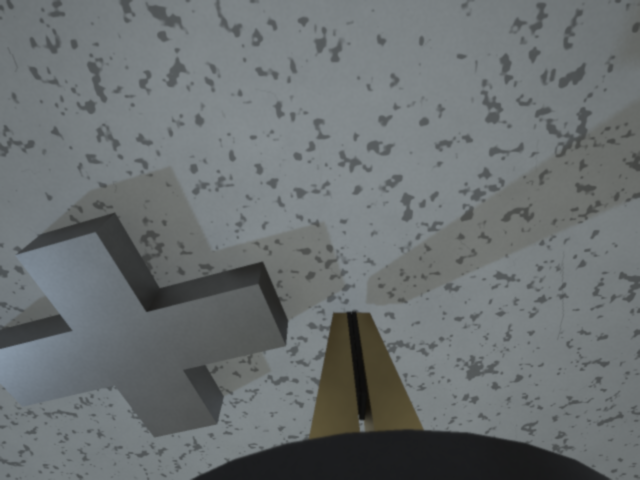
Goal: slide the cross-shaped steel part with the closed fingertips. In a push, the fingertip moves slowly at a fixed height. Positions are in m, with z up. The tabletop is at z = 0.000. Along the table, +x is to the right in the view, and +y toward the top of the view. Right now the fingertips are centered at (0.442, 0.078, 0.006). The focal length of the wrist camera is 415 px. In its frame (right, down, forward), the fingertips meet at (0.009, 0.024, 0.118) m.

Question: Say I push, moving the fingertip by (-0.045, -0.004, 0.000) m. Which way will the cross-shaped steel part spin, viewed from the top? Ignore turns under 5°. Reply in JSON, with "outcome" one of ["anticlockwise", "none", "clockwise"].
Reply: {"outcome": "none"}

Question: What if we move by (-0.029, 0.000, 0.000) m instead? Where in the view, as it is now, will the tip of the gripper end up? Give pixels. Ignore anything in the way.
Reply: (247, 323)
